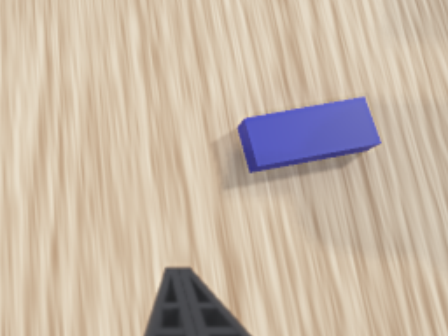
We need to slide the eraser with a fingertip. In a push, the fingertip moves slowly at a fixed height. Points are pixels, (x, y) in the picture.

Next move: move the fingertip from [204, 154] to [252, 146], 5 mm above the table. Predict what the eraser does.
It slides along with almost no turn.
